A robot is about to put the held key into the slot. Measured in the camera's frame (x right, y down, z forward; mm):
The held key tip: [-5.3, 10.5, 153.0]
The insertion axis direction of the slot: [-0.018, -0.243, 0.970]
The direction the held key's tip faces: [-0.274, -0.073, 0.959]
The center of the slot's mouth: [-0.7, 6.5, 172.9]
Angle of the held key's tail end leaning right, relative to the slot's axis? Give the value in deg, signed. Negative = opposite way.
15
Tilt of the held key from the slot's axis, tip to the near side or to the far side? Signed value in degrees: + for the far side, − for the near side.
10
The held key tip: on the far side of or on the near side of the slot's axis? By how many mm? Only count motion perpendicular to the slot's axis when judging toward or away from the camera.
1.0 mm to the near side
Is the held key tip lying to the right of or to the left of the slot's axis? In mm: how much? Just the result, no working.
5.0 mm left
